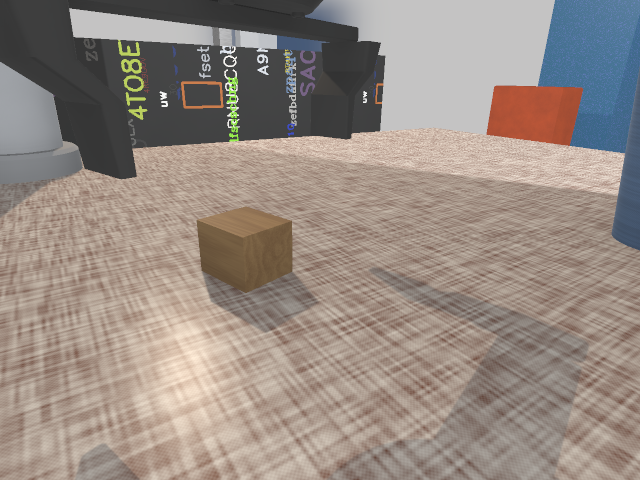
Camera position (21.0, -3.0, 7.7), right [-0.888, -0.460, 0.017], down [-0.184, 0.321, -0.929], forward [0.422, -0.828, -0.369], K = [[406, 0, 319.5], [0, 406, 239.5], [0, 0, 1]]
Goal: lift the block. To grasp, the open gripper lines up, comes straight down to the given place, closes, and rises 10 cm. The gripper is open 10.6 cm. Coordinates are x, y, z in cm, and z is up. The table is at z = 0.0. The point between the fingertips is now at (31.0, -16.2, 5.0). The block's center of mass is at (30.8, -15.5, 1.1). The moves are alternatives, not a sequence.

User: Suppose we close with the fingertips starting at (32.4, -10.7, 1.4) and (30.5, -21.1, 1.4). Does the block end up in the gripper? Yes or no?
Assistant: Yes

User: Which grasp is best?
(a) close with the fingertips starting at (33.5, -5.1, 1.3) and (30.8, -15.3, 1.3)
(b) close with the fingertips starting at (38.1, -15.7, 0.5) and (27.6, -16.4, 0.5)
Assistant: (b)

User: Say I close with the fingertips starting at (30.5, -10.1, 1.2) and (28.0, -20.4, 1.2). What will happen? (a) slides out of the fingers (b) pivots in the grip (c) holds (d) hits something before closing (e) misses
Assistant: c
